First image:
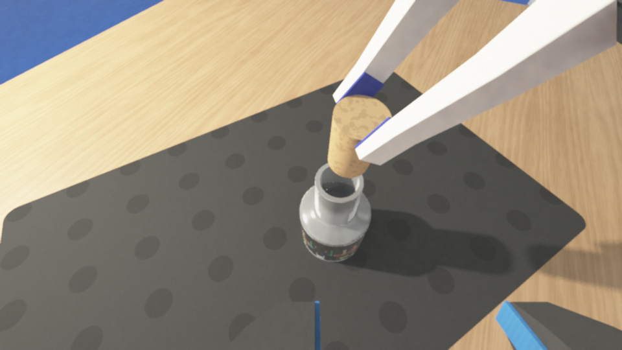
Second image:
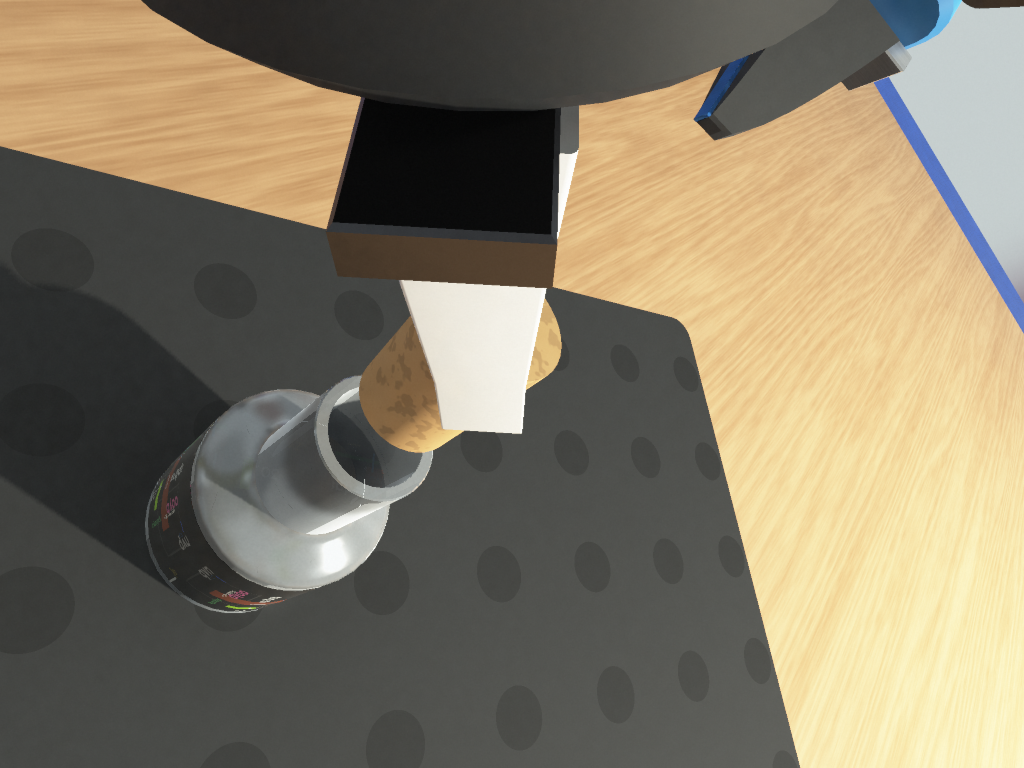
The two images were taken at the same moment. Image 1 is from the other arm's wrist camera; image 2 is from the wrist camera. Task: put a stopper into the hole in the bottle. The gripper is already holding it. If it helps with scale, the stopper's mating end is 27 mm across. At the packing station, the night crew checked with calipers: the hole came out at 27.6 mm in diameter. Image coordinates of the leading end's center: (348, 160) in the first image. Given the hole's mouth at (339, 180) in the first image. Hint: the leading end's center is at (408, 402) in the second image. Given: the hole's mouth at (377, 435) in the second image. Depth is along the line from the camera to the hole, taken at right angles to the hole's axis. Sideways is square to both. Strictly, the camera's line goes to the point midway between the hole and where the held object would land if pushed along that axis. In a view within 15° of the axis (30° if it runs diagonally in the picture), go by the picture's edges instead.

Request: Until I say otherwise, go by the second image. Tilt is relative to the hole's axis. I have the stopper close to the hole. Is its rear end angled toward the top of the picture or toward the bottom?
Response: Top

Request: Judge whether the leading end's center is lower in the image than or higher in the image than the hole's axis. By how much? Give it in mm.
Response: Higher, 2.8 mm

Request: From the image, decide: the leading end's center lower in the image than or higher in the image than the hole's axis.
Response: Higher

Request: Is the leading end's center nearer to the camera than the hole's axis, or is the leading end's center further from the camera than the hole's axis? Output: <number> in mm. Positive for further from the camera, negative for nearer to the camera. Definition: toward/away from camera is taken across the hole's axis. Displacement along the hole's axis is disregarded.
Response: -2.7

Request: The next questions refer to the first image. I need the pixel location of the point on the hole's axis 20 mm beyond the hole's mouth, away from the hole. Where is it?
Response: (341, 163)

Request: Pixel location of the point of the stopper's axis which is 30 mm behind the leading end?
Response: (358, 128)

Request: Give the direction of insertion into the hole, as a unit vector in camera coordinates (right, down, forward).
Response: [0.01, 0.54, 0.84]

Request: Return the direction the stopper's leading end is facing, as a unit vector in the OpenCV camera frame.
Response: [-0.05, 0.47, 0.88]

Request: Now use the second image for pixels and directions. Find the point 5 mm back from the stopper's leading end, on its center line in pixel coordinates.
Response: (419, 393)

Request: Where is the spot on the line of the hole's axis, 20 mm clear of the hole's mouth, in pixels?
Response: (418, 410)

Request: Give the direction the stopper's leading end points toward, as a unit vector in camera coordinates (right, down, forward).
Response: [-0.58, 0.45, 0.68]

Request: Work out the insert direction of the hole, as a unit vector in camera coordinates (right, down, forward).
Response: [-0.61, 0.36, 0.70]

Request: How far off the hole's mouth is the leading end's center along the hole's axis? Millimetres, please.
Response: 22.2 mm

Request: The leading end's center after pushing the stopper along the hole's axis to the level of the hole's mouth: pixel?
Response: (364, 431)

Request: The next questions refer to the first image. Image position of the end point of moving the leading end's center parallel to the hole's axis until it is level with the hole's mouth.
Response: (344, 179)

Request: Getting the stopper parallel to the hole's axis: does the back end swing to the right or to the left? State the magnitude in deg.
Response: Left, 4.5°
